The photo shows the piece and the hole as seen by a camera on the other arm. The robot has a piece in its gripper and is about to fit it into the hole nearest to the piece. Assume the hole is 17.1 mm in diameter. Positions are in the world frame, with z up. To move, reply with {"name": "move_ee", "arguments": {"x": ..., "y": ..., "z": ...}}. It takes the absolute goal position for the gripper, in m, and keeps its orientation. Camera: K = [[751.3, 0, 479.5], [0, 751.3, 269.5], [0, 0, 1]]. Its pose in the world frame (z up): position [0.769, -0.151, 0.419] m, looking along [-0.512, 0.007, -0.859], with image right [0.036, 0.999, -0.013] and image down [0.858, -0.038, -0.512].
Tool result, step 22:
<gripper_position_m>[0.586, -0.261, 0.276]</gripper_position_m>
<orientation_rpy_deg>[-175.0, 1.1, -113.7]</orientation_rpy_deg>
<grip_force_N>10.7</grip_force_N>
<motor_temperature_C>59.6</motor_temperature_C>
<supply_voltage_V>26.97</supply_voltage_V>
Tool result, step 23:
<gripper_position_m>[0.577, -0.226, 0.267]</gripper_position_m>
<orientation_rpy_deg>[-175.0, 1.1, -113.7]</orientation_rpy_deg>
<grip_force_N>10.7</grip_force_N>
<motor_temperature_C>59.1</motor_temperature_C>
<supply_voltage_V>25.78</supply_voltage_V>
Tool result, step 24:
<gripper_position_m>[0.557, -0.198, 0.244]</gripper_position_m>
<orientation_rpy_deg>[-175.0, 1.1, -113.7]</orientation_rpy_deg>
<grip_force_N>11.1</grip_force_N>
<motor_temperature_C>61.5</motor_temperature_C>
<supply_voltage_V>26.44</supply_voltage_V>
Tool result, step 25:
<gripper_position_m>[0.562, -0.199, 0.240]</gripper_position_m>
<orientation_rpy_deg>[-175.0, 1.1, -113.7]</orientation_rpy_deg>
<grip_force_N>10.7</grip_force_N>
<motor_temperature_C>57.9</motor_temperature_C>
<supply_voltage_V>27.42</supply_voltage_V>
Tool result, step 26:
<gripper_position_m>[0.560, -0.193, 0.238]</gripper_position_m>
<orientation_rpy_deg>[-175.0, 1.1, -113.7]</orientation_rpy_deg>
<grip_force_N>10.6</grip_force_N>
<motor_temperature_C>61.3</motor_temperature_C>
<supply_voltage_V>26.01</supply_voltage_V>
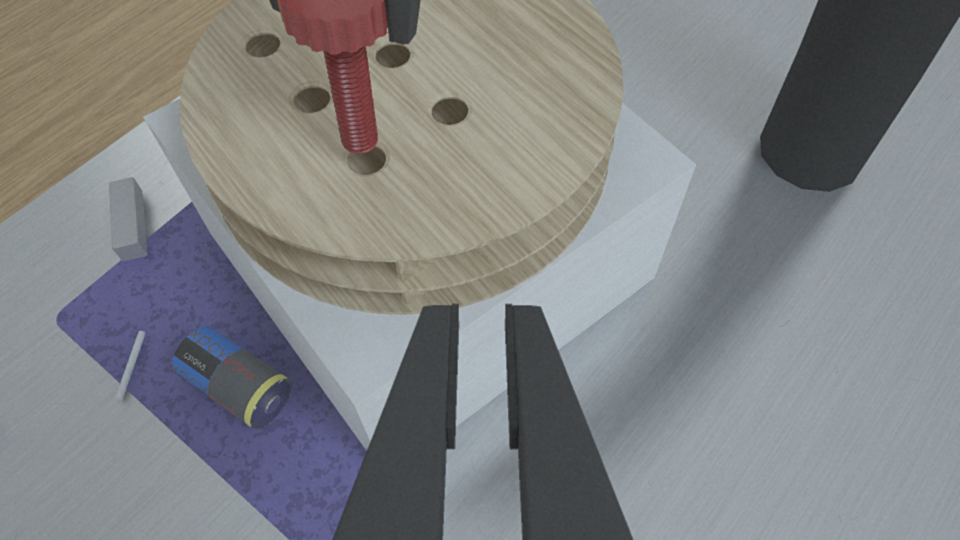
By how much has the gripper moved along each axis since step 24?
[0.003, 0.005, -0.006]

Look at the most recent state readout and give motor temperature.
61.3 C

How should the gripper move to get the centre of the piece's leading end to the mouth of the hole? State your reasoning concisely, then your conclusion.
Now at [0.560, -0.193, 0.238]
Move by [-0.002, 0.001, -0.014]
x: 0.560 - 0.002 = 0.558
y: -0.193 + 0.001 = -0.192
z: 0.238 - 0.014 = 0.224
Final answer: {"name": "move_ee", "arguments": {"x": 0.558, "y": -0.192, "z": 0.224}}

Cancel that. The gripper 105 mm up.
{"name": "move_ee", "arguments": {"x": 0.560, "y": -0.193, "z": 0.343}}
